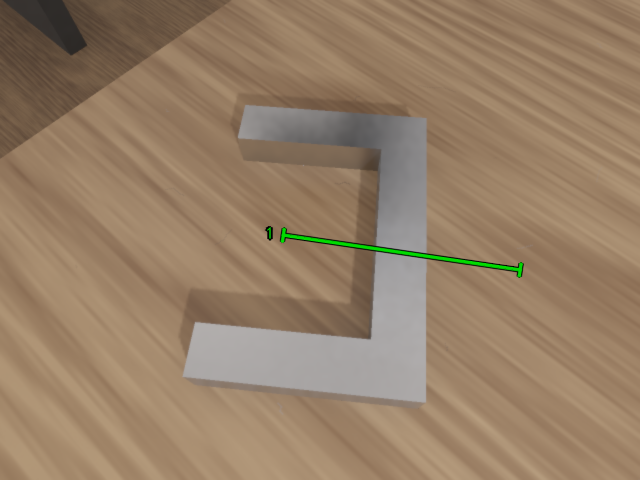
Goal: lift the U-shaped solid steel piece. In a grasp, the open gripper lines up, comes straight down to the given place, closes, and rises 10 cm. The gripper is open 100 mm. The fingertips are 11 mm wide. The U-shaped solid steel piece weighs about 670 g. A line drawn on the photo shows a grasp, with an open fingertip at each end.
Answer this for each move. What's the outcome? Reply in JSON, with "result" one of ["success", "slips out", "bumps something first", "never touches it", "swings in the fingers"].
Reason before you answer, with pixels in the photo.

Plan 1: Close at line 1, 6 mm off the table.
Open fingertips: (283, 235) and (520, 269)
Way in: clear.
The fingers overlap it by 11 mm from their tips.
Width at the pads: 20 mm
Once gripped, the pads press on it head-on.
Weight: about 670 g
Center of mass: (347, 241), 22 mm horizontally from the middle of where it's gripped
The pads can hold that.
Answer: {"result": "success"}
